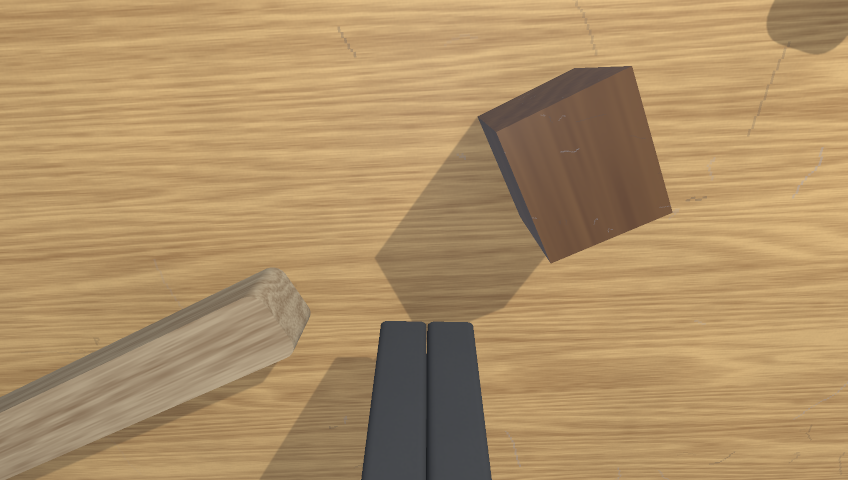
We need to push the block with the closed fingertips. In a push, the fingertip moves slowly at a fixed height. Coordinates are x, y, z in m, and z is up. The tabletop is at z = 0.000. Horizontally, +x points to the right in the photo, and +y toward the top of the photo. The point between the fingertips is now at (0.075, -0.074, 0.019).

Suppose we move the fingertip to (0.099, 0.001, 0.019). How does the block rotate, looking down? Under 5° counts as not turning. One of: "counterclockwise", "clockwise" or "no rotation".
clockwise

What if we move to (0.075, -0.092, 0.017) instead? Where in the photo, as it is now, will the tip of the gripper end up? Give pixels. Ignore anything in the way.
(426, 386)

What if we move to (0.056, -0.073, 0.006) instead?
(372, 319)

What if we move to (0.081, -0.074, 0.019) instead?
(446, 347)

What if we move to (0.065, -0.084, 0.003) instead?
(399, 340)

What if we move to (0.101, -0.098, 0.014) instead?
(501, 395)
